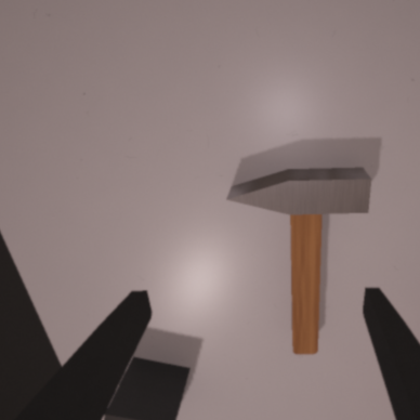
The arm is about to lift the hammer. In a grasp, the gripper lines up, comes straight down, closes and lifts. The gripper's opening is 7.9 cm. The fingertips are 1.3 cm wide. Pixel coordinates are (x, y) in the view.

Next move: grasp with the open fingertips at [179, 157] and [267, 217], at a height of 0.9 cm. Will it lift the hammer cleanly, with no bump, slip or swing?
No
